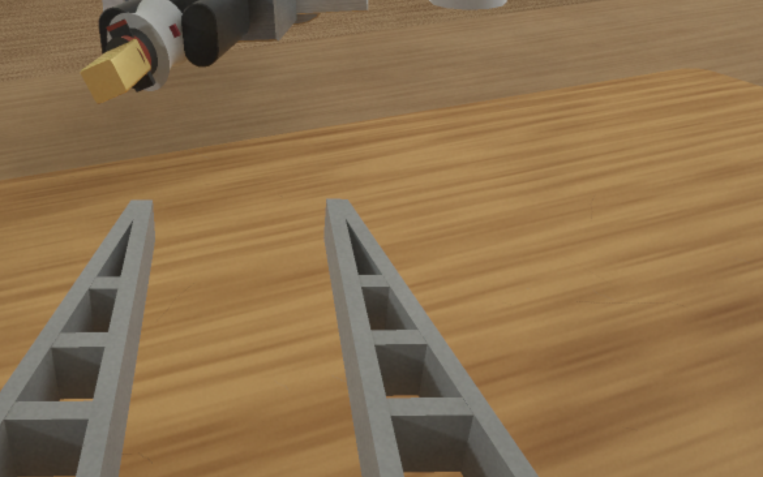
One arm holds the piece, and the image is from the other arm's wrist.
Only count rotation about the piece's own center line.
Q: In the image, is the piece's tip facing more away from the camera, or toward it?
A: Toward
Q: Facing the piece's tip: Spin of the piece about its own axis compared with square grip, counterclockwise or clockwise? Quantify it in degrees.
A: 20 degrees counterclockwise
